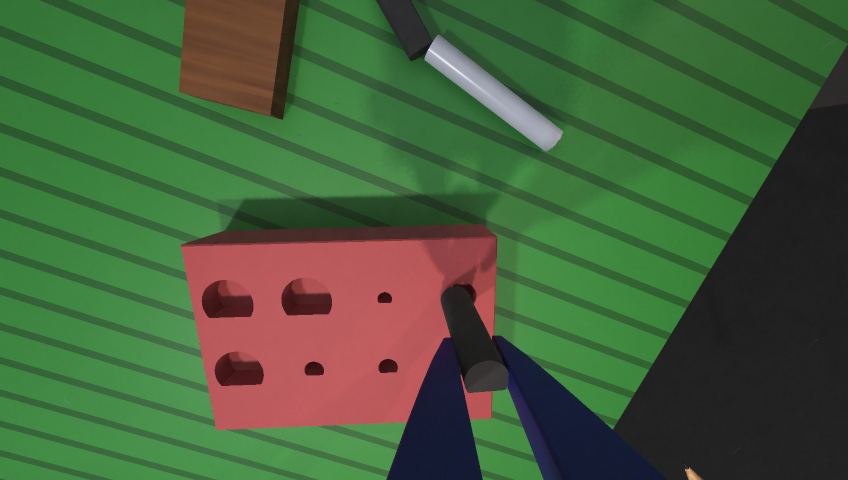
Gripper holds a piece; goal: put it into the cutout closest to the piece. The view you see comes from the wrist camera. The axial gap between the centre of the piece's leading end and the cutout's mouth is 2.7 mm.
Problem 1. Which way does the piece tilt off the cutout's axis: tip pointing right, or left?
Left
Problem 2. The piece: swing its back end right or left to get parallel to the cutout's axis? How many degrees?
1.8° left
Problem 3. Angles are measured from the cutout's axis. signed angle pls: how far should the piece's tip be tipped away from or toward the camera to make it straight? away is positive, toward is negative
+3.0°
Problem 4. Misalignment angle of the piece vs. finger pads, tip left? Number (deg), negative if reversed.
3.5
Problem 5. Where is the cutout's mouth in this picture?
(461, 296)
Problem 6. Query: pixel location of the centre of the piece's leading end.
(455, 299)
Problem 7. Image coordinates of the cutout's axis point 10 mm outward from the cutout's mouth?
(464, 304)
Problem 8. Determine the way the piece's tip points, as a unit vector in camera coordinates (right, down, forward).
[-0.08, -0.26, 0.96]
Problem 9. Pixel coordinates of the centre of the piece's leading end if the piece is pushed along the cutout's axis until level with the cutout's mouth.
(454, 297)
